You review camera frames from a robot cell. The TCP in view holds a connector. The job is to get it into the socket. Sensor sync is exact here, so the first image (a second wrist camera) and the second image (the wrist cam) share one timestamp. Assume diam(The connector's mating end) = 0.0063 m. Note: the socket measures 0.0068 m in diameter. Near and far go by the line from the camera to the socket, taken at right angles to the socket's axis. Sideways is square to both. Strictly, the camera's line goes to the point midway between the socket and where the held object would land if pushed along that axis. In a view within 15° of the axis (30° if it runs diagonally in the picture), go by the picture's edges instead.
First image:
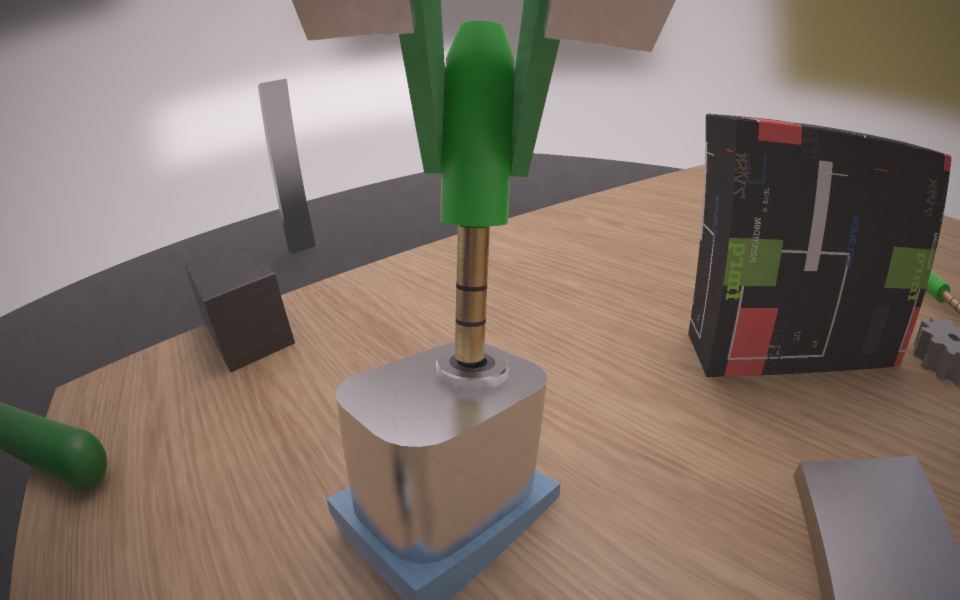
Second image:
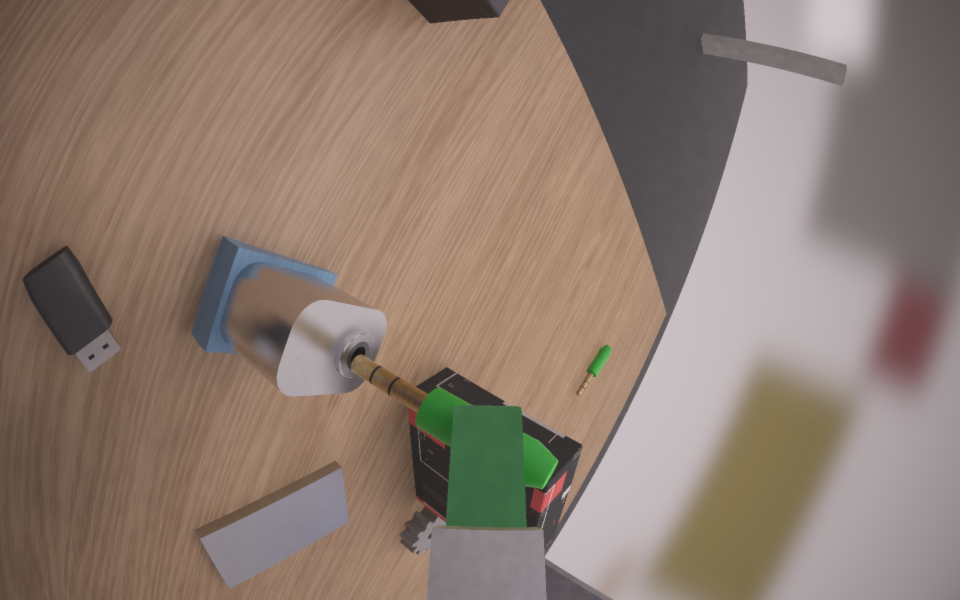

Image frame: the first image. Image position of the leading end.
[469, 360]
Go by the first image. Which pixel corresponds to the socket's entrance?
[472, 361]
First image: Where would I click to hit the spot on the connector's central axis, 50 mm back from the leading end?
[477, 119]
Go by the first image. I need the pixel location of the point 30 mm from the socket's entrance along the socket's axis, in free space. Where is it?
[477, 227]
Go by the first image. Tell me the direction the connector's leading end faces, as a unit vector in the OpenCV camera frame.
[-0.04, 0.95, 0.31]
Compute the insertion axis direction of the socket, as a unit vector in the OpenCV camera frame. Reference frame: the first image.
[-0.04, 0.95, 0.31]
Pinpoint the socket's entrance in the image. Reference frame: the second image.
[358, 355]
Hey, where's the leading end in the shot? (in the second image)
[355, 362]
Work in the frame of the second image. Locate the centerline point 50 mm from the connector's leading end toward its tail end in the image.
[489, 441]
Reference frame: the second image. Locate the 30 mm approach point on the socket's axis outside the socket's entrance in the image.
[431, 400]
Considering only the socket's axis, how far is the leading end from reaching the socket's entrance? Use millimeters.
2 mm
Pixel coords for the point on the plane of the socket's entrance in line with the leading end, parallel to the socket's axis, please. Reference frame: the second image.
[352, 359]
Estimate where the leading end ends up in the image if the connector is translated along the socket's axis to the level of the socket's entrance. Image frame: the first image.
[469, 366]
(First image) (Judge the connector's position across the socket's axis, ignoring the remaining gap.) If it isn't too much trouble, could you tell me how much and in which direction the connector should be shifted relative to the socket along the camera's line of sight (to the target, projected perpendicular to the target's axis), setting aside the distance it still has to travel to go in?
3 mm away from the camera
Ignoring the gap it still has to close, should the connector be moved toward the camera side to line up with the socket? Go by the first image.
No
